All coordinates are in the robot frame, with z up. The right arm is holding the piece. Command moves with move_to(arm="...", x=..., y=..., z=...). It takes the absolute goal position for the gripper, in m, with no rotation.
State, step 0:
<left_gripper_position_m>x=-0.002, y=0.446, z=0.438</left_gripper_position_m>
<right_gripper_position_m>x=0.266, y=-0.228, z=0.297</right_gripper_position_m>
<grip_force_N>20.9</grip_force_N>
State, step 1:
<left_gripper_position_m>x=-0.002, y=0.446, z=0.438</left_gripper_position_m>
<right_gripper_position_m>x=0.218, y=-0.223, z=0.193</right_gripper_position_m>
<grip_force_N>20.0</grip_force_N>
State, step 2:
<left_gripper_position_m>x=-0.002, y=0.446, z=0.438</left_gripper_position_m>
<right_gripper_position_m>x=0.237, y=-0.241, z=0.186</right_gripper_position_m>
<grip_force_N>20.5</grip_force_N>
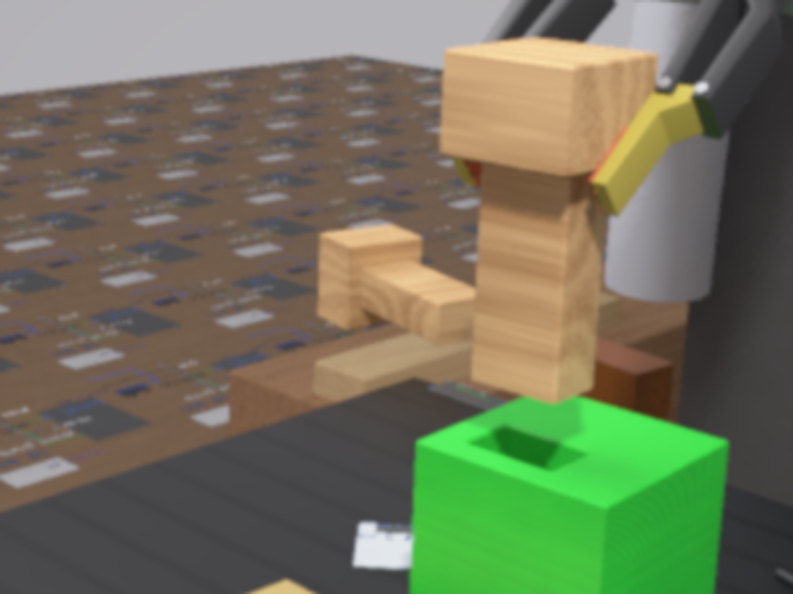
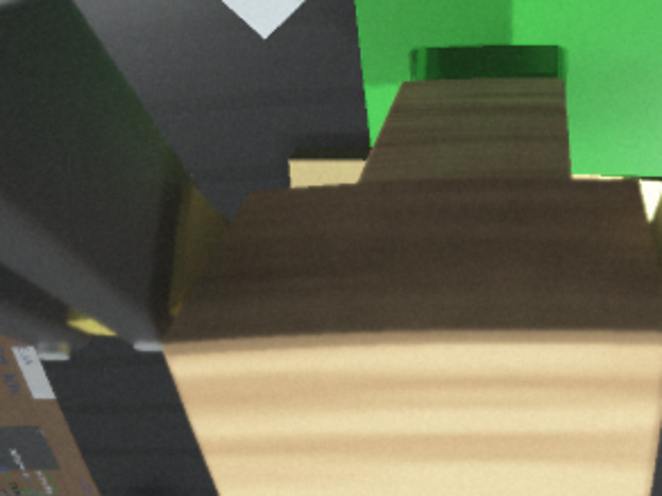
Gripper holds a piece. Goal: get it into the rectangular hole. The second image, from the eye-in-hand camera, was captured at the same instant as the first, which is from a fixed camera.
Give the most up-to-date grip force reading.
20.5 N
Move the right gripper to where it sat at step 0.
move_to(arm="right", x=0.266, y=-0.228, z=0.297)
